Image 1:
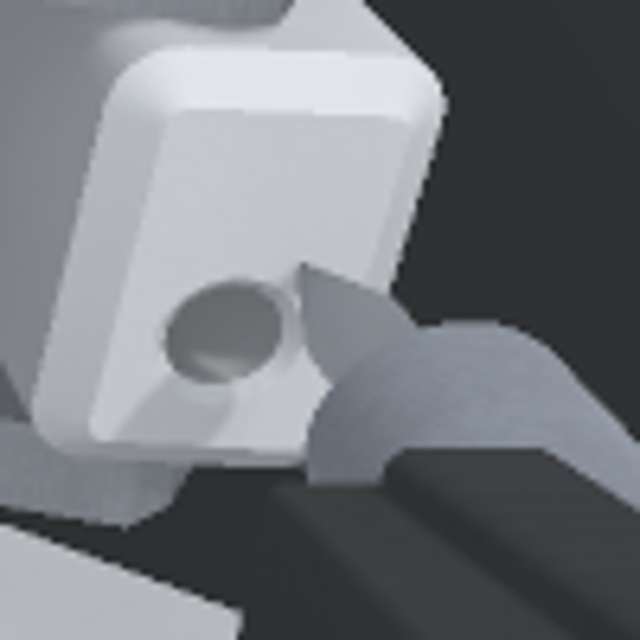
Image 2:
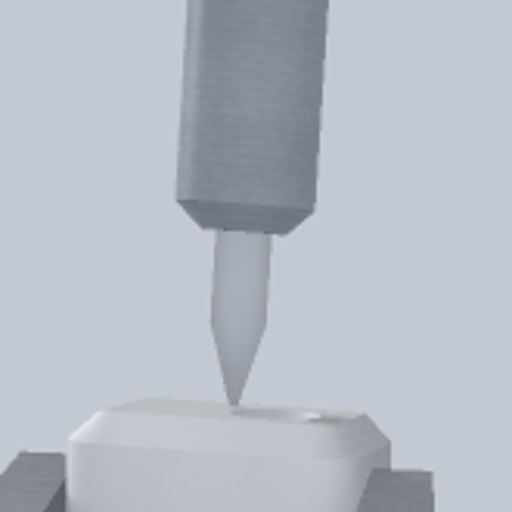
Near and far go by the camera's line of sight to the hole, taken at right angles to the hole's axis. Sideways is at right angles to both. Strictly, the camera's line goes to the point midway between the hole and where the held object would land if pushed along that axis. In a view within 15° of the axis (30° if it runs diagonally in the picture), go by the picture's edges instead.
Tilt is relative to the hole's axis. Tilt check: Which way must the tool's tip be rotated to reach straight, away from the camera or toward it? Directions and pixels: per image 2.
The tip must be rotated 1.8° away from the camera.

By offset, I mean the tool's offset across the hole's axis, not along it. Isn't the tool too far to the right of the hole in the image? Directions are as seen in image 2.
No

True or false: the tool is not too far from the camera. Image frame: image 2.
False

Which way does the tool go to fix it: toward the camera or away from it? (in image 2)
Toward the camera, 3 mm.

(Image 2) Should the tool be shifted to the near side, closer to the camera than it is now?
Yes
